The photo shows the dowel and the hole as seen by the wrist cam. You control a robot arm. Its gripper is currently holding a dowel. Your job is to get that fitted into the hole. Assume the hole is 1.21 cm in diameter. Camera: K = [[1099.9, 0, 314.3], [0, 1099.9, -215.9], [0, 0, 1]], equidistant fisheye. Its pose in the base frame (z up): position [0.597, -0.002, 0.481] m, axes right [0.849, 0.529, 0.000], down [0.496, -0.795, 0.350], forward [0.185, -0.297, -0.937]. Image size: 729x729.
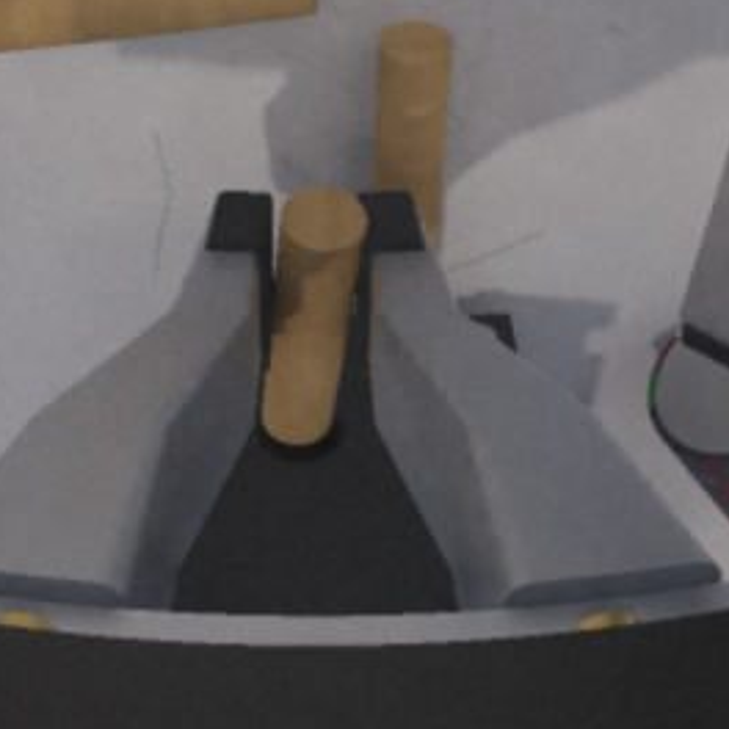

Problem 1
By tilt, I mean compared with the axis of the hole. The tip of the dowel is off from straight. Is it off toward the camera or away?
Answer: away
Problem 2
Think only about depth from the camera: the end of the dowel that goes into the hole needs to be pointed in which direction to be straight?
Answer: Toward the camera
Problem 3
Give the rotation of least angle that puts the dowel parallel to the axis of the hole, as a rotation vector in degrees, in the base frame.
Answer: [-5, -3, 5]
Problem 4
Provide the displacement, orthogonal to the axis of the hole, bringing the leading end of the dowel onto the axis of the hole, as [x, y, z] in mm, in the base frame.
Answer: [0.4, 0.2, -0.6]
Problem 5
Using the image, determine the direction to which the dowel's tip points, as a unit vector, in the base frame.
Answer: [0.46, -0.88, -0.11]
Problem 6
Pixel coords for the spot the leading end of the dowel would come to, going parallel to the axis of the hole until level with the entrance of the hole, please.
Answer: x=297, y=430
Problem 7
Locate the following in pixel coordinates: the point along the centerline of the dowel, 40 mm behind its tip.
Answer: x=320, y=243
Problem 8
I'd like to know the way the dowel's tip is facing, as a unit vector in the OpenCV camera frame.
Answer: [-0.08, 0.89, 0.45]
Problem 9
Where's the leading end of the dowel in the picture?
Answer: x=296, y=415
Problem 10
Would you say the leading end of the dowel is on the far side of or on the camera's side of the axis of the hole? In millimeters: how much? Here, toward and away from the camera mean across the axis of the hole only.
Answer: camera's side, 1 mm
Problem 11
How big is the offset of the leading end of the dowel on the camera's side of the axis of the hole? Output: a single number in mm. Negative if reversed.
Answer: 1
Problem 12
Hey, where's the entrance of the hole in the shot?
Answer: x=300, y=427
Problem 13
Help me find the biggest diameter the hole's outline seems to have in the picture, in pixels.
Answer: 85 px
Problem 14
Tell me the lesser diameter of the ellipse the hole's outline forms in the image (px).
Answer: 65 px
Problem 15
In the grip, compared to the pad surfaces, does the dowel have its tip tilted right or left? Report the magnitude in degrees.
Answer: left, 4 degrees
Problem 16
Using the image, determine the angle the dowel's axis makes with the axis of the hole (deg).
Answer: 8 degrees
